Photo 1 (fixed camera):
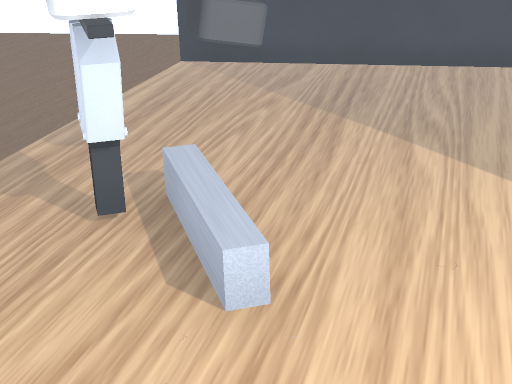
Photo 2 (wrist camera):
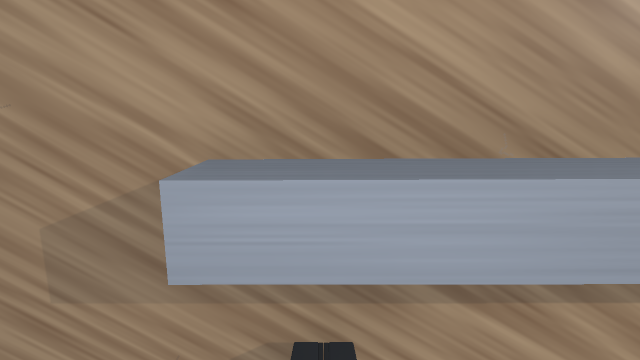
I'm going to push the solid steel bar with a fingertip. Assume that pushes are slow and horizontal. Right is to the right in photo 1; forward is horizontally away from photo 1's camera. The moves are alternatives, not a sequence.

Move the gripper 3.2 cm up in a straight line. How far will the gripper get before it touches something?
All the way

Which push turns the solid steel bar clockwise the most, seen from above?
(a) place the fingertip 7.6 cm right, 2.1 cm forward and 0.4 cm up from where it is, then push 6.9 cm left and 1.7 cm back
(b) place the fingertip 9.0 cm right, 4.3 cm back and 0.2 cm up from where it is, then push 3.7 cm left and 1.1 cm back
(b)

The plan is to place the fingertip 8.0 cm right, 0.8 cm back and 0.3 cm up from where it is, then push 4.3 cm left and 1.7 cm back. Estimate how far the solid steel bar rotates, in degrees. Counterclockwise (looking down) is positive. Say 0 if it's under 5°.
26

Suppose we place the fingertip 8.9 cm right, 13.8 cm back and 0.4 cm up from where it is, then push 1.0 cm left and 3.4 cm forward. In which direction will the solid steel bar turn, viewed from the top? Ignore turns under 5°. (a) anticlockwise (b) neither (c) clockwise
b

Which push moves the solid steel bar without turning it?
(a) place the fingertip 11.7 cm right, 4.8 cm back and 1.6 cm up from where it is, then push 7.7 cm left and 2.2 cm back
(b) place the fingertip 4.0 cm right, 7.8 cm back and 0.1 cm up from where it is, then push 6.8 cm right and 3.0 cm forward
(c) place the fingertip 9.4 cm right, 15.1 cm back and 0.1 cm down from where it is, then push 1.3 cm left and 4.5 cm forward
(c)

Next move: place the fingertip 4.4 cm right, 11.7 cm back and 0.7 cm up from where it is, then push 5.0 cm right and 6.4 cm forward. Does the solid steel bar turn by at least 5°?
Yes
